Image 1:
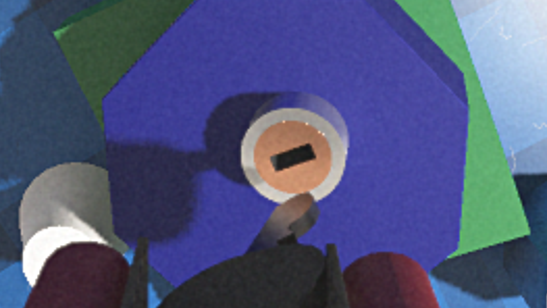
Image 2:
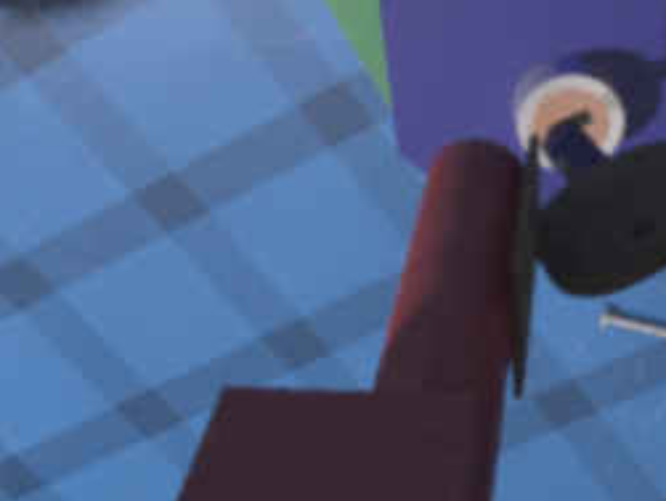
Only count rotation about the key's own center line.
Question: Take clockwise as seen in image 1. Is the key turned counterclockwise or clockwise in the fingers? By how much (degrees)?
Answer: counterclockwise, 28 deg

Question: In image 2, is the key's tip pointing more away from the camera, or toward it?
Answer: away

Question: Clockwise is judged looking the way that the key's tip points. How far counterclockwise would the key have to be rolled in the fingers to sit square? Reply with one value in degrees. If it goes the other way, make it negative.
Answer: -28

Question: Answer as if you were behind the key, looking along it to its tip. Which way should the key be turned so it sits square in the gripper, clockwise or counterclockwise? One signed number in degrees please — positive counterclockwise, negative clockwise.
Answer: -28

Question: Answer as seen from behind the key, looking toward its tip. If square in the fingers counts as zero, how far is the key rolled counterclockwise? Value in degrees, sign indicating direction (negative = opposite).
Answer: 28
